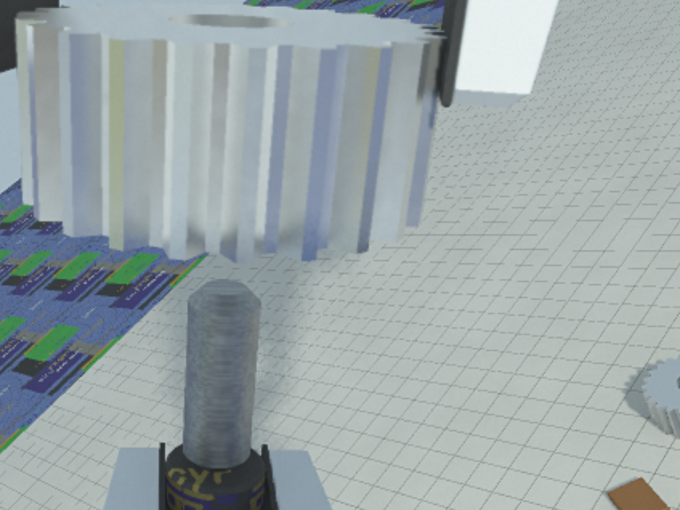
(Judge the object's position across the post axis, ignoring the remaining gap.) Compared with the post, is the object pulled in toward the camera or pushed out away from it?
Pulled in
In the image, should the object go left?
No
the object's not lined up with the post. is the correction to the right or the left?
to the right
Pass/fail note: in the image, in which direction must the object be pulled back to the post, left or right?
Right
